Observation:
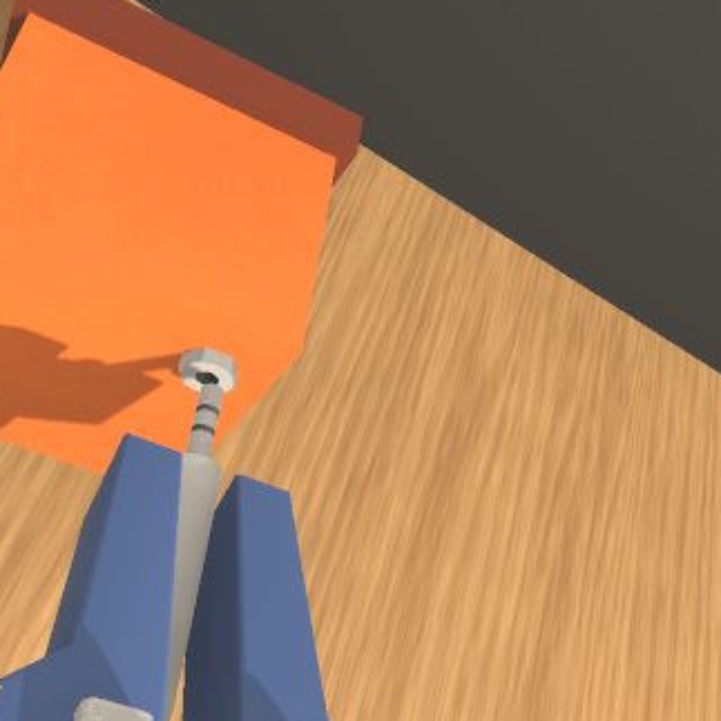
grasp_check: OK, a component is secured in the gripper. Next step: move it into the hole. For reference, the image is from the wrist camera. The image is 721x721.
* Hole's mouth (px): (206, 378)
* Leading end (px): (213, 387)
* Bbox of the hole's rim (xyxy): [195, 371, 218, 385]
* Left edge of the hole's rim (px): (195, 375)
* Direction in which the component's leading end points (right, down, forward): [0.17, -0.84, 0.51]
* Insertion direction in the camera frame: [0.18, -0.84, 0.51]
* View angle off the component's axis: 57°
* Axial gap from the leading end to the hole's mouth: 3.9 mm
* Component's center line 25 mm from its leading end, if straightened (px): (178, 535)
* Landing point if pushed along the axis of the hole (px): (217, 367)
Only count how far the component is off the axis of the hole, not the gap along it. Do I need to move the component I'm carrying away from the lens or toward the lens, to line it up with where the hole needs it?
I need to move it away from the lens.
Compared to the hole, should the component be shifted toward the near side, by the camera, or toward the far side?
Toward the far side, 3.8 mm.
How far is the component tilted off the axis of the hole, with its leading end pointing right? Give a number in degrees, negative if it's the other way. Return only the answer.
-1
